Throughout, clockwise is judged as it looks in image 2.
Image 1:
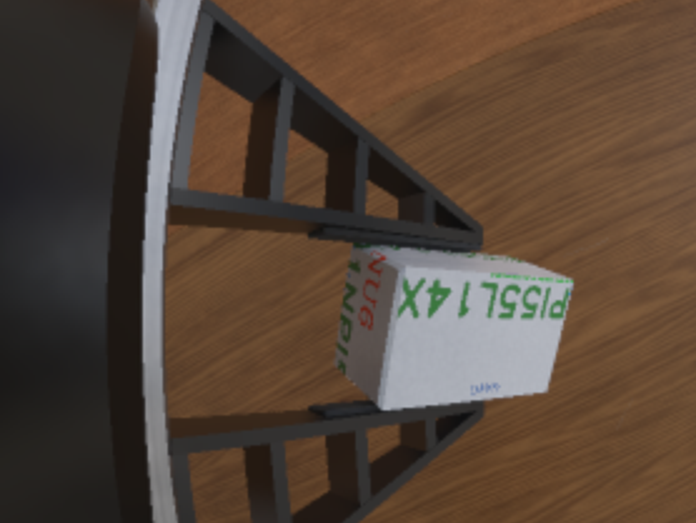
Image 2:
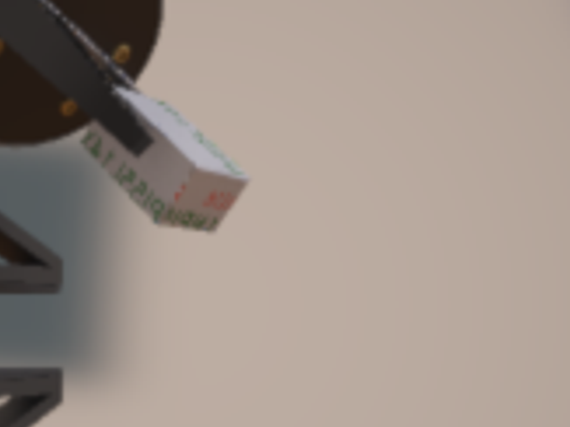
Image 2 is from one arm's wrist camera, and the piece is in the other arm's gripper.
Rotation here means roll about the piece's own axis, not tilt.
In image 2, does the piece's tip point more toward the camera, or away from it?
toward

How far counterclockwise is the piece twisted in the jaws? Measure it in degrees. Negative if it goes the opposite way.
19

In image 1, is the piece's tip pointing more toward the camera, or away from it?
away
